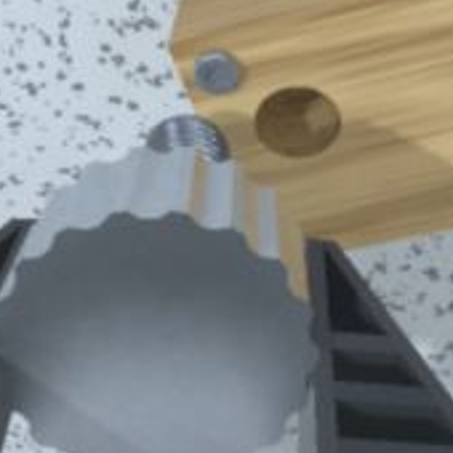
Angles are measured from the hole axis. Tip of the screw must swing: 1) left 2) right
2
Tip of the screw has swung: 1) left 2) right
1
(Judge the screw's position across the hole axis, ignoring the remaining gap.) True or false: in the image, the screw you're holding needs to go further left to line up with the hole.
False
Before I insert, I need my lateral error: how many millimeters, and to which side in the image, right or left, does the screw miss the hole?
15.0 mm, left
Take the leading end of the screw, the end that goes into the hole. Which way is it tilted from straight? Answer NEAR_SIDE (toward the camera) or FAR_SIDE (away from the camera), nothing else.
FAR_SIDE
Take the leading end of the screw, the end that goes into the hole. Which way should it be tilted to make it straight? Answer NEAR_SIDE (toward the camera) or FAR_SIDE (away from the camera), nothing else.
NEAR_SIDE
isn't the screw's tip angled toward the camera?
no
